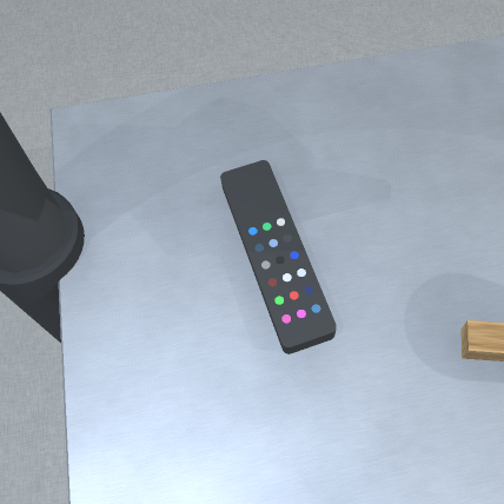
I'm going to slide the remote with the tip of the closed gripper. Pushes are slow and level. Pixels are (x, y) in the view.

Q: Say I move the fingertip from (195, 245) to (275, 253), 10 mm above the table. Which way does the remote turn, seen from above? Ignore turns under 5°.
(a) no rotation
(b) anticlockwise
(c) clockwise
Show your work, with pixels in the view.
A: In the view, it goes mostly right.
The center of mass is at (275, 252).
The push's line passes through the center of mass.
Pushing right, through the center of mass, slides it with almost no turn.
Answer: a
